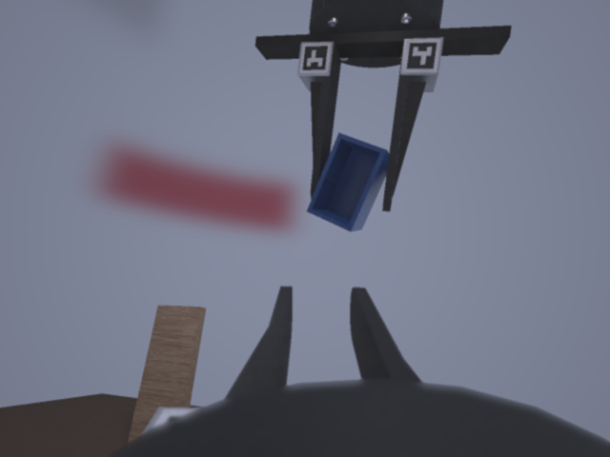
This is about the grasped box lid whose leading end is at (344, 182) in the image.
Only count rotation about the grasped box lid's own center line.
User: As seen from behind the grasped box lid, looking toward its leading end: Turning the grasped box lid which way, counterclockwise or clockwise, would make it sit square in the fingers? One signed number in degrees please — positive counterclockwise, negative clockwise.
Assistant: -17
